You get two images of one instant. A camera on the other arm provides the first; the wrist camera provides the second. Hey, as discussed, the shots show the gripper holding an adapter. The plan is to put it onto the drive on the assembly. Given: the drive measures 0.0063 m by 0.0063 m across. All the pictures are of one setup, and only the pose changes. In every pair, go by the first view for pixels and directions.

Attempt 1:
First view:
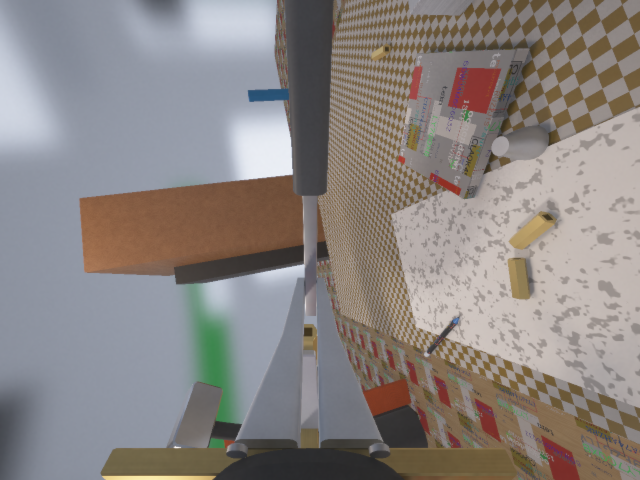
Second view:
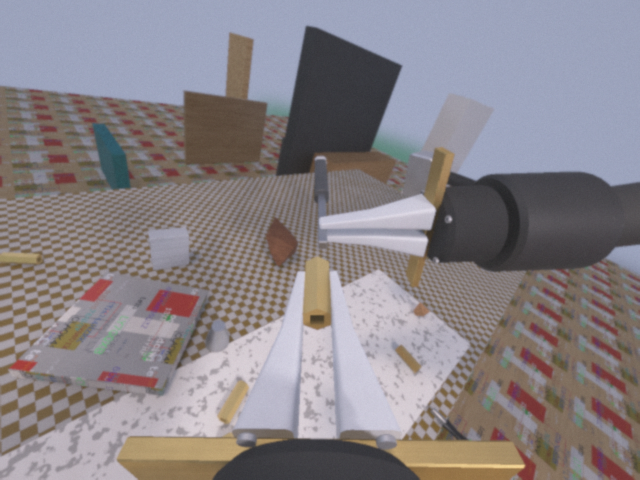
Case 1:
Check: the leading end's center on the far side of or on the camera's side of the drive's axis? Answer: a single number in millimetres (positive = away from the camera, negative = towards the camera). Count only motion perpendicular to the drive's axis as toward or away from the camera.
4
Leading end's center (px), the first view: (307, 332)

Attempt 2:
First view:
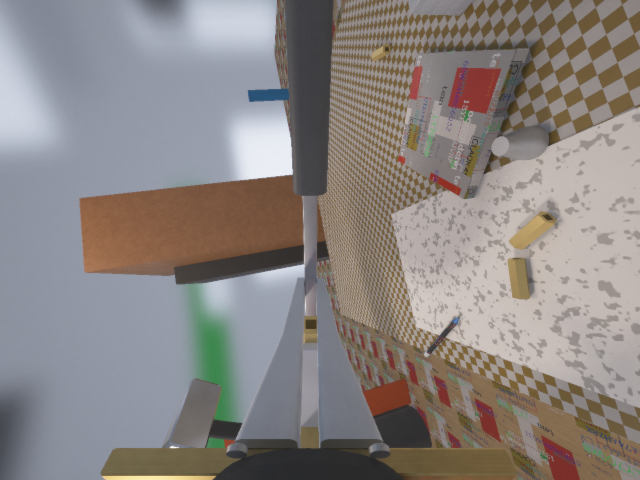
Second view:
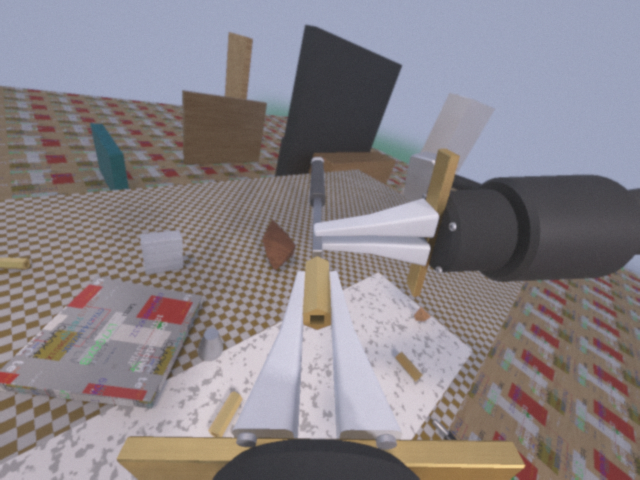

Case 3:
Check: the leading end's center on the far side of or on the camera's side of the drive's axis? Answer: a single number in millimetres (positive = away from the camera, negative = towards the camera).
0
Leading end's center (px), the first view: (311, 324)

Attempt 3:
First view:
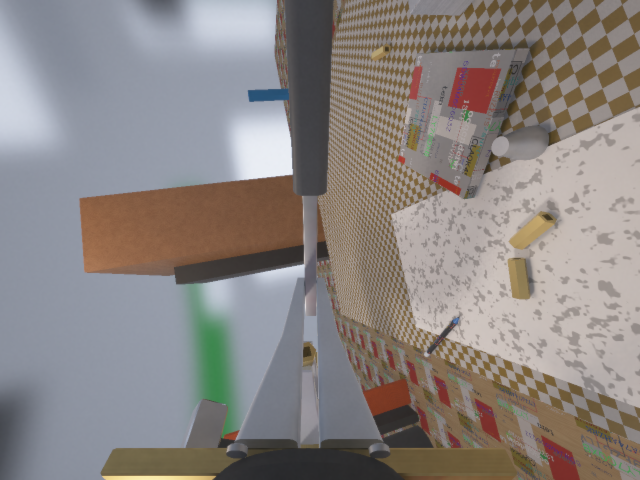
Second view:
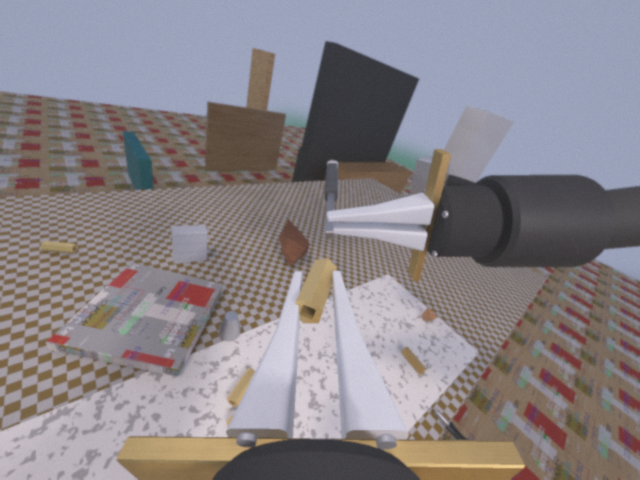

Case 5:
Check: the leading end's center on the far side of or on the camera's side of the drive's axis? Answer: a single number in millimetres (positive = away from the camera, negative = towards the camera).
2
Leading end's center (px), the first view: (306, 351)

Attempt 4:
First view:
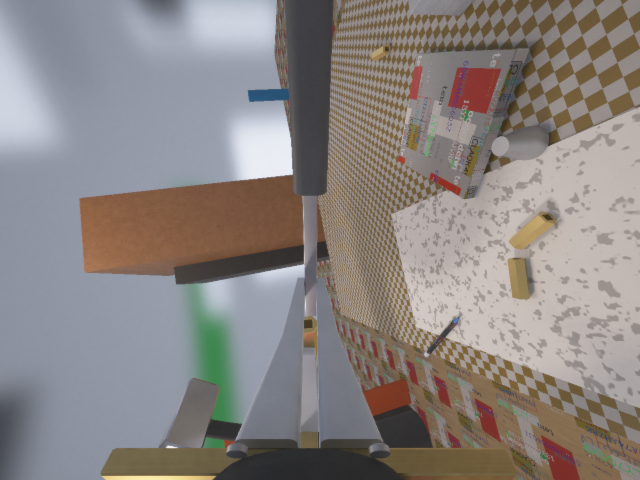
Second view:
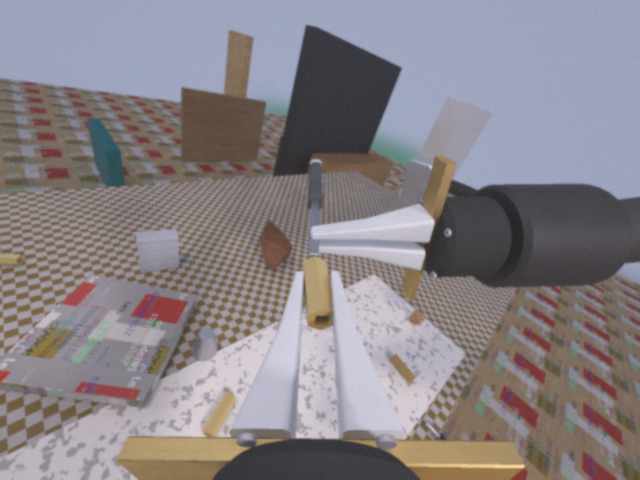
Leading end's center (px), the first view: (307, 323)

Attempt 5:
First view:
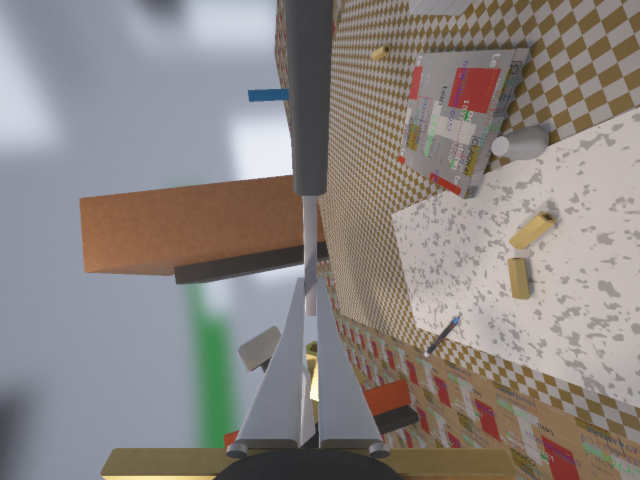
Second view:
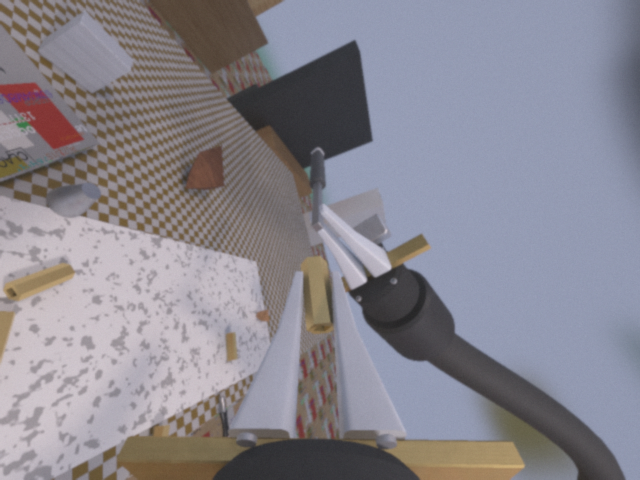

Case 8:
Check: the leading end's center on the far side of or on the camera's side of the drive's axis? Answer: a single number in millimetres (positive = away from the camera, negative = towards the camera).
0
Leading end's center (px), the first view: (315, 348)

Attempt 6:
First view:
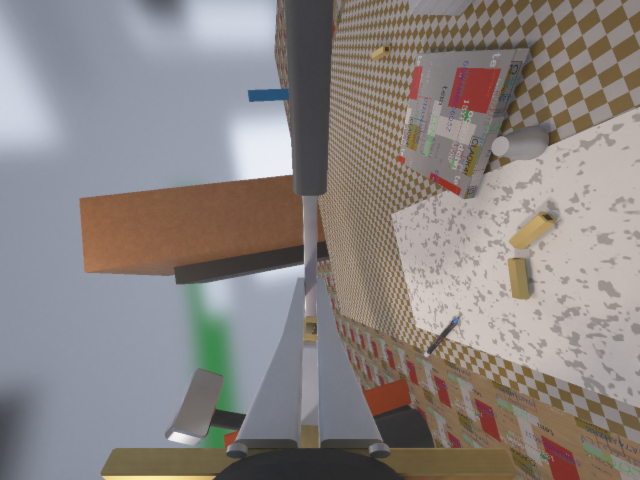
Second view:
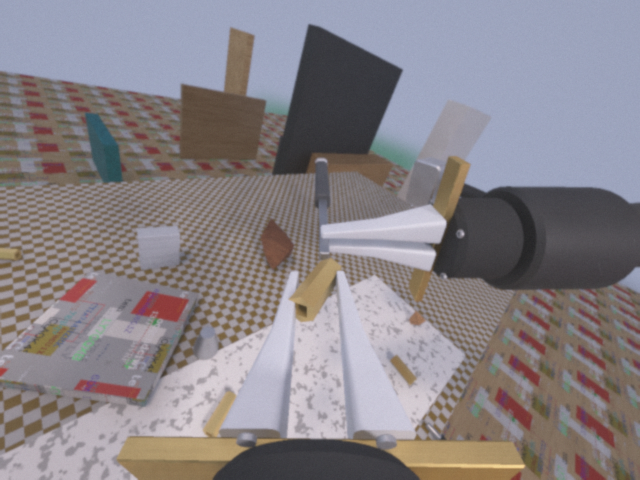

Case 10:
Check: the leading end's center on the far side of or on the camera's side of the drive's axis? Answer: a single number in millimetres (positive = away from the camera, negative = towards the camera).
-3
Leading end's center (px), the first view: (311, 328)
